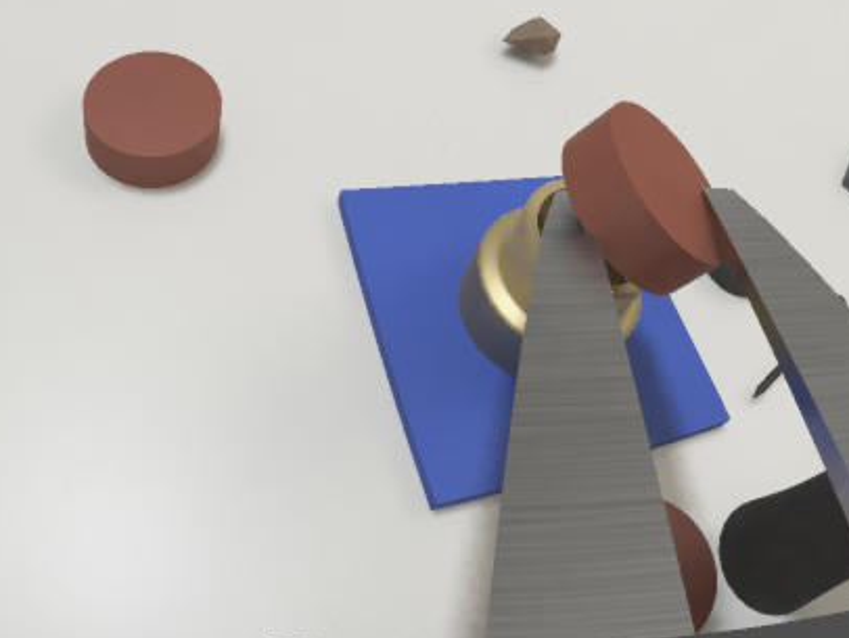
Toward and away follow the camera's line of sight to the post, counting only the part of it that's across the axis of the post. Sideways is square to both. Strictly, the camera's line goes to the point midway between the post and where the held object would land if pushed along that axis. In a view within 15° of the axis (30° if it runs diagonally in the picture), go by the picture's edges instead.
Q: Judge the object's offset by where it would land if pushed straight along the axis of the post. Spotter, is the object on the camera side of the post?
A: Yes

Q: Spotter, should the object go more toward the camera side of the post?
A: No

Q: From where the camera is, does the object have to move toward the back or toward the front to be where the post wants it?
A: back

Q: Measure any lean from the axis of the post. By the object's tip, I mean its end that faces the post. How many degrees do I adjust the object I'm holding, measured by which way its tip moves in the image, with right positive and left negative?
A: 18°

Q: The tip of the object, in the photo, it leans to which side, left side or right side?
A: left

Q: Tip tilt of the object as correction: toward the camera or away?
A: As correction, the tip should be tilted 17° away from the camera.

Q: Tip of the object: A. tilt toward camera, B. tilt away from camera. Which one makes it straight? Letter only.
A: B
